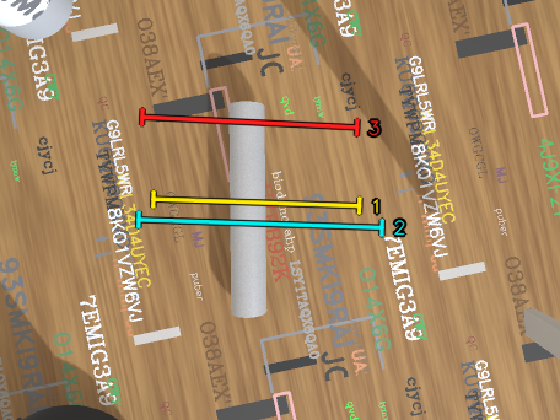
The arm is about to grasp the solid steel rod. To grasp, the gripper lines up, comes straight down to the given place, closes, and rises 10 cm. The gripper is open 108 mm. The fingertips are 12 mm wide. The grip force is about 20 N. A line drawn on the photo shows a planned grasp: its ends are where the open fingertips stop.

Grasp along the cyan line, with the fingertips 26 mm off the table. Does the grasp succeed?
No.
